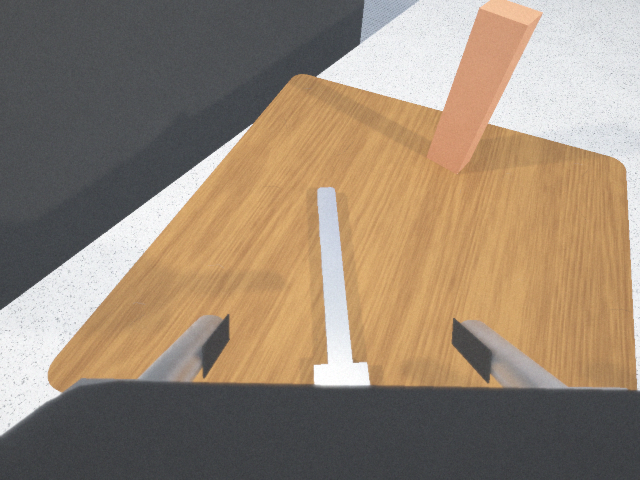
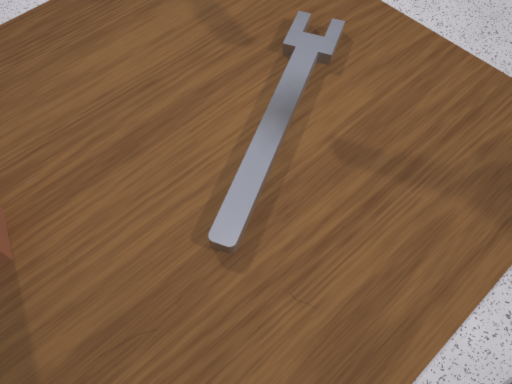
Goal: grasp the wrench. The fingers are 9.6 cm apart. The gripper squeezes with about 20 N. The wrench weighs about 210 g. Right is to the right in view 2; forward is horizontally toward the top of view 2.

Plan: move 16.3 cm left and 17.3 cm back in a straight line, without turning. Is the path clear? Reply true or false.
false
